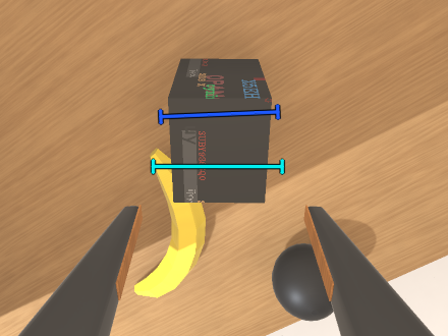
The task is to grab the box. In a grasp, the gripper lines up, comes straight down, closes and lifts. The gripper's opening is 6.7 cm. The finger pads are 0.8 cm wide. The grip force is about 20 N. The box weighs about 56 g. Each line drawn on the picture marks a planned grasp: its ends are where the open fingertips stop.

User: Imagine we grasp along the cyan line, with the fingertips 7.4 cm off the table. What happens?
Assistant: The fingers miss it, and close on air.
